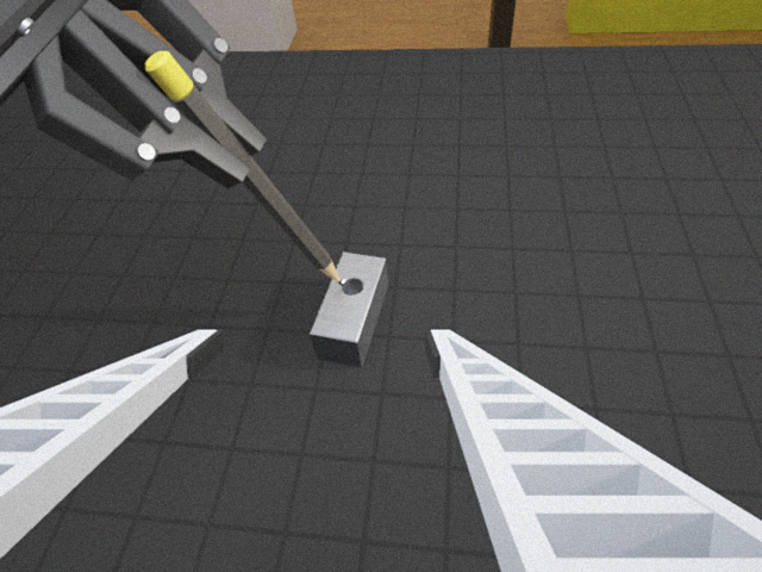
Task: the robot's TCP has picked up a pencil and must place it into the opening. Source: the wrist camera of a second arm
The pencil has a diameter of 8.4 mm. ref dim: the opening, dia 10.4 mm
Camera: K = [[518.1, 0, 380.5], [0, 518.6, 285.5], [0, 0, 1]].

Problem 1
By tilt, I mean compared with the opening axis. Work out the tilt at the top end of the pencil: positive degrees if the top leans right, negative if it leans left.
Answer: -18.6°
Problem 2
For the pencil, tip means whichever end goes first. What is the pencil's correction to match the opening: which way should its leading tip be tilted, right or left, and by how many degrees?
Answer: Left, 18.6 degrees
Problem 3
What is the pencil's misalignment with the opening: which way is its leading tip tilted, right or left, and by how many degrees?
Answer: Right, 18.6 degrees
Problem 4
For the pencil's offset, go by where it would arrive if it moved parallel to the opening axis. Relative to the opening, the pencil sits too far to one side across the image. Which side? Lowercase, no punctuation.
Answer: left
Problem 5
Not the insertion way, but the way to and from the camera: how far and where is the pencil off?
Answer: 1.2 mm too far from the camera
